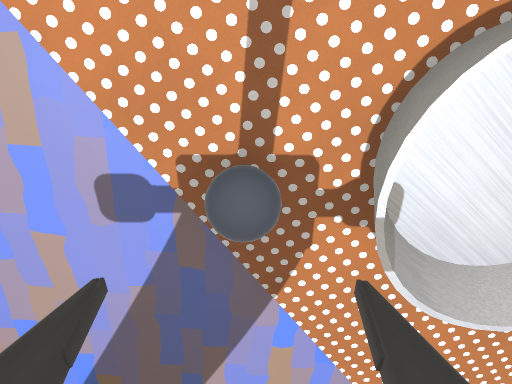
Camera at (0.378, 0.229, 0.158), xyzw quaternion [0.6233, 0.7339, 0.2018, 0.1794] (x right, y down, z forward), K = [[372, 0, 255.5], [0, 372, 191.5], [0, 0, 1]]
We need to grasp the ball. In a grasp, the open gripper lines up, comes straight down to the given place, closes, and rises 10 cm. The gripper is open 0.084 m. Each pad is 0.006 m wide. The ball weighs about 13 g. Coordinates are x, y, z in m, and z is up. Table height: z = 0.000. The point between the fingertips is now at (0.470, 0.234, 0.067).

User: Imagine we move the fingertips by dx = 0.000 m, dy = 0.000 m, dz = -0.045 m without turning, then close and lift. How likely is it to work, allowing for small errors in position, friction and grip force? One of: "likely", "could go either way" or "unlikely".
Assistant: could go either way
